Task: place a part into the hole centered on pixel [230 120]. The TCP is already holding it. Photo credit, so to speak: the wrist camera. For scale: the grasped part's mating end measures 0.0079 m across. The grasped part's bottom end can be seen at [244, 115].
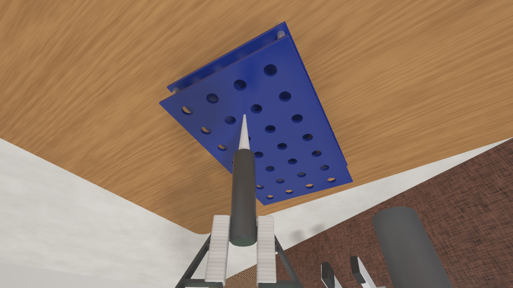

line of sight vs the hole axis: 41°
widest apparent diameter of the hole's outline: 11 px
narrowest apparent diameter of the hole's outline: 9 px
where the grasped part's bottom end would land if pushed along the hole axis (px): [244, 114]
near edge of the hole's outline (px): [230, 115]
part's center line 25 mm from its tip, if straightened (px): [242, 139]
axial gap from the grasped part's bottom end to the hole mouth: 0 mm

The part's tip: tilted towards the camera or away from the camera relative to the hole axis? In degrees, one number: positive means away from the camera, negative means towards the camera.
-2
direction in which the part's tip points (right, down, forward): [-0.03, -0.75, 0.66]
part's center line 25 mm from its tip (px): [244, 140]
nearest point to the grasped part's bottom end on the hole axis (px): [230, 120]

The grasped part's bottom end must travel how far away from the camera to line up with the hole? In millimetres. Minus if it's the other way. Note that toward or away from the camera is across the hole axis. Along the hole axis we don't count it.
7

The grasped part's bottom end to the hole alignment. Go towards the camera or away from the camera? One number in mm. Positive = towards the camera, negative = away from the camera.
-7

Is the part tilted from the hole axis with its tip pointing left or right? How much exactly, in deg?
2° left
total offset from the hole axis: 12 mm
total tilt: 3°
